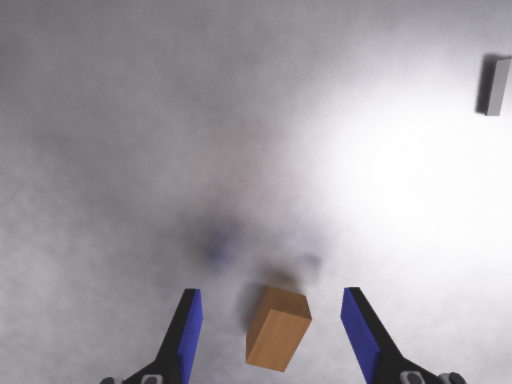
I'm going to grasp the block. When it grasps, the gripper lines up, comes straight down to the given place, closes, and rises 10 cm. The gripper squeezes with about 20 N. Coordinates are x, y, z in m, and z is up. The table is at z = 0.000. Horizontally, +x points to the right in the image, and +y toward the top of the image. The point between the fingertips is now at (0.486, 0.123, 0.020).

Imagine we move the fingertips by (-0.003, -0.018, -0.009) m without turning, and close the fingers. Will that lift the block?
Yes.

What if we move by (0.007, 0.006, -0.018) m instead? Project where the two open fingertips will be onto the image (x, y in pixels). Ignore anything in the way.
(217, 273) and (343, 272)

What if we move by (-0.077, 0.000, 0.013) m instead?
(43, 324) and (197, 322)

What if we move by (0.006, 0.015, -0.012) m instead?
(213, 267) and (347, 265)

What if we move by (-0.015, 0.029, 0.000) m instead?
(168, 258) and (319, 257)
